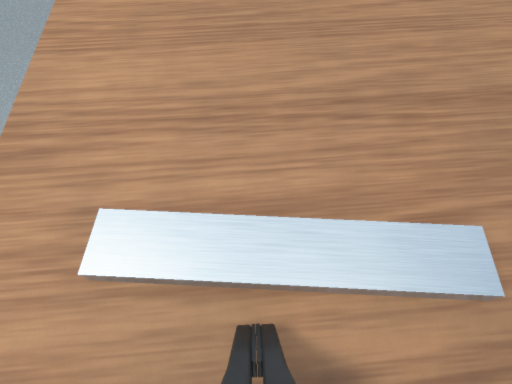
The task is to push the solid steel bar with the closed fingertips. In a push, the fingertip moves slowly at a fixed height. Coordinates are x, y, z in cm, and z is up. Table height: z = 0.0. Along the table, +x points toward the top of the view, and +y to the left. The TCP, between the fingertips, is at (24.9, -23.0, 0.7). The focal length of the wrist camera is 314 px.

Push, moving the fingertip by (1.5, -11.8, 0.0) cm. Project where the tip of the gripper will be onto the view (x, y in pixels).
(499, 296)

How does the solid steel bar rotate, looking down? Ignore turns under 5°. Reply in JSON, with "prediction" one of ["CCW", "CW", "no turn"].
{"prediction": "no turn"}
